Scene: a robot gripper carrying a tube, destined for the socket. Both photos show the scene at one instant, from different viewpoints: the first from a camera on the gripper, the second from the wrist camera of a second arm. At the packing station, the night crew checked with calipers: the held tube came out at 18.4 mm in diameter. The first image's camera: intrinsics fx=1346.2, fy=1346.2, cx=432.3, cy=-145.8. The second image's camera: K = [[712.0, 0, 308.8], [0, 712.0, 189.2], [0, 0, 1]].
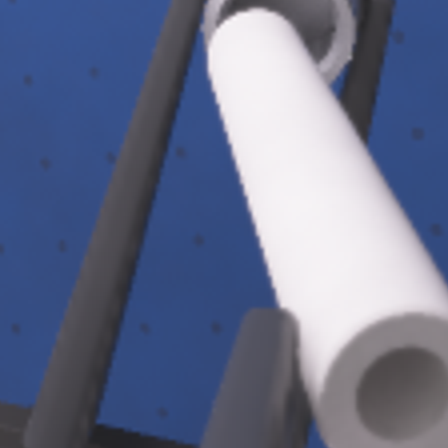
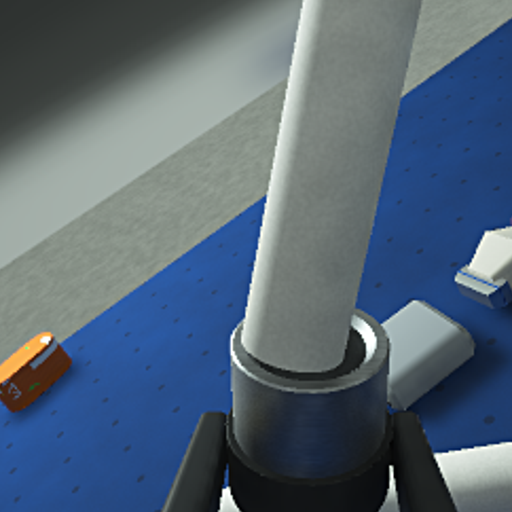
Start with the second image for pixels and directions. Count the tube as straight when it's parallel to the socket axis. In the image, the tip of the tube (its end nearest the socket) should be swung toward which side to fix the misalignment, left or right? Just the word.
right

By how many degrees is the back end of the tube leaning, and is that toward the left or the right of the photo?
11°, toward the right.

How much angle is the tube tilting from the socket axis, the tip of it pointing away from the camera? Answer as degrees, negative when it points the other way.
-9

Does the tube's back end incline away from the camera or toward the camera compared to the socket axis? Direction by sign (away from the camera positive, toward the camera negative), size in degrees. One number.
9

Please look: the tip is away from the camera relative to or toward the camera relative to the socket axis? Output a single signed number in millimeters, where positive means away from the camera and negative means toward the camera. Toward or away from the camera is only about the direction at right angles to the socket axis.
-5.4

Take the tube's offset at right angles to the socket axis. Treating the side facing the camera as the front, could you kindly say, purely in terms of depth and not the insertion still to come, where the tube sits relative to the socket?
In front of it

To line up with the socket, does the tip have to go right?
Yes

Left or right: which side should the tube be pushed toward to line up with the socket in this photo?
right
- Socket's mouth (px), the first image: [279, 30]
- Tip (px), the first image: [255, 57]
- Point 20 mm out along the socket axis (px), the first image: [270, 71]
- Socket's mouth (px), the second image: [310, 339]
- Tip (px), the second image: [292, 346]
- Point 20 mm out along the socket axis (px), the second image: [311, 243]
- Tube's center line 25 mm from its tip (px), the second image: [319, 212]
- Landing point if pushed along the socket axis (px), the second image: [292, 357]
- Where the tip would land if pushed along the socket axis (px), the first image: [256, 52]

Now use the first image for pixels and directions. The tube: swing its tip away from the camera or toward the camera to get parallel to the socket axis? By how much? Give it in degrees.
Toward, 9°
